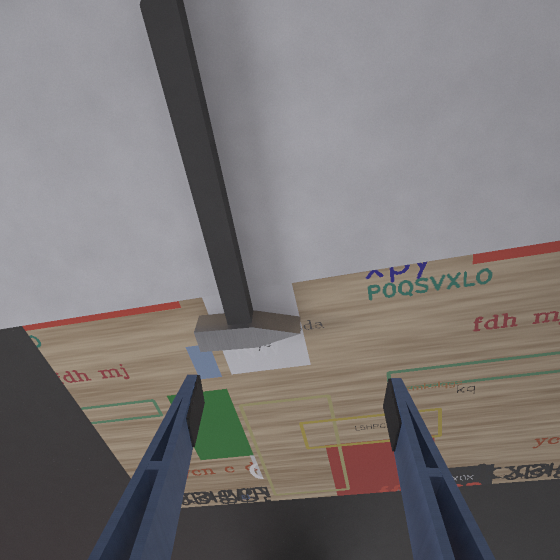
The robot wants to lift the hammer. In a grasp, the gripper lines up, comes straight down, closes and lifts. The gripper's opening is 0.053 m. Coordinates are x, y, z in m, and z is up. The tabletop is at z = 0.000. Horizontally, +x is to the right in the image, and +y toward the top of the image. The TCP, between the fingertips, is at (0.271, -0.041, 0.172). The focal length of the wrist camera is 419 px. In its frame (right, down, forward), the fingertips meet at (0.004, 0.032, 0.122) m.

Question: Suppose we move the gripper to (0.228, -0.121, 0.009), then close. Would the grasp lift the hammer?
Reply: Yes.

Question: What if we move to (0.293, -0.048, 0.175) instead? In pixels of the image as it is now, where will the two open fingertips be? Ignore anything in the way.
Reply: (274, 415) and (457, 419)

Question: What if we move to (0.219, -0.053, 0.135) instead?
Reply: (88, 332) and (224, 334)

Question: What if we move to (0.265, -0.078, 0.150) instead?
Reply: (208, 407) and (345, 410)

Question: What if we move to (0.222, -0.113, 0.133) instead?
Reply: (130, 425) and (242, 427)

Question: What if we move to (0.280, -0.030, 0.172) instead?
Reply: (230, 363) and (423, 367)

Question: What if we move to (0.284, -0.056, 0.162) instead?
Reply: (251, 398) and (412, 401)
